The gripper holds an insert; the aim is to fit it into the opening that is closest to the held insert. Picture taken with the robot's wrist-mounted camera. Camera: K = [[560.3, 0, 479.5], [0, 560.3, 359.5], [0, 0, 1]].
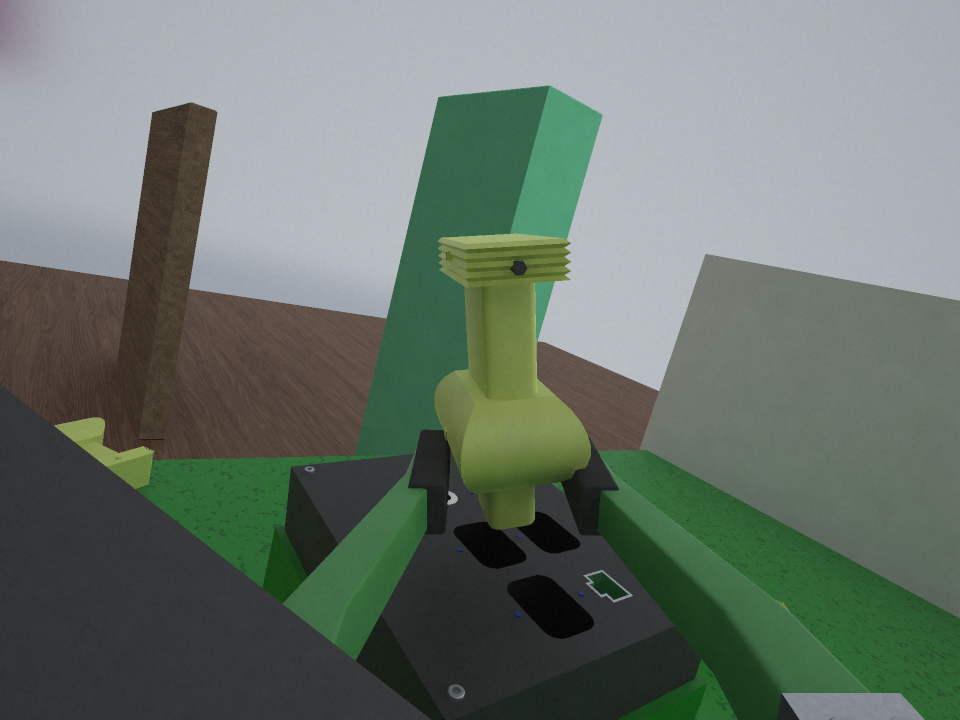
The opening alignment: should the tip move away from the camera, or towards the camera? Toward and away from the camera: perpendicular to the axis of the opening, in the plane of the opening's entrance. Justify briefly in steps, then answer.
Tip at (505, 510), opening at (489, 543)
Gap along the axis ≈ 16.0 mm
Pushed straight in, it lands at (496, 552)
Its miss has a component of 7.4 px towards the camera
Scale that way ≈ 1.66 px/mm
Offset = 7.4 / 1.66 = 4.5 mm
So: away
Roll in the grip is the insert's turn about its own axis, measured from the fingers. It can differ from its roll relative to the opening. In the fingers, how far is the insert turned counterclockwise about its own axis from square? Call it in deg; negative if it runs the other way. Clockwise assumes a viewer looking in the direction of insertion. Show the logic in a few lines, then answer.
Across its tip, its midline runs from (484, 513) to (526, 507)
Square in the fingers, that would run from (483, 511) to (527, 509)
So it's rolled about 10° counterclockwise
So: 10
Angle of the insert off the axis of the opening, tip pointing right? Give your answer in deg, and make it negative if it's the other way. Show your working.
Tip at (505, 510)
50 mm back along its center line: (500, 362)
If it were straight, that would be at (536, 364)
The difference has a component of 35.9 px left
At about 3.3 px/mm, that's 35.9 / 3.3 = 10.9 mm
Its rear end leans asin(10.9 / 50) = 13° that way, so its tip points right
So: 13
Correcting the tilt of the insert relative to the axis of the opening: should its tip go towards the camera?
yes
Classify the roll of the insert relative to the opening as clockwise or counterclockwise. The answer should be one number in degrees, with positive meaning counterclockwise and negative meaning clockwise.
-22
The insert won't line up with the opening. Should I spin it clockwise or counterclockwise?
Spin it 22° counterclockwise.
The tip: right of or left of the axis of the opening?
right
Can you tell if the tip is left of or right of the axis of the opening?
right
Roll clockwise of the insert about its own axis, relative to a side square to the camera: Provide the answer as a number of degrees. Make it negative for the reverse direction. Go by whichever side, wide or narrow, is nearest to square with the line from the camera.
-13
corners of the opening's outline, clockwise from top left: (448, 528), (490, 519), (532, 560), (488, 571)
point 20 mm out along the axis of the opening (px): (500, 491)
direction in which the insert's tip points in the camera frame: [0.05, 0.97, 0.25]
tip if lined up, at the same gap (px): (497, 501)
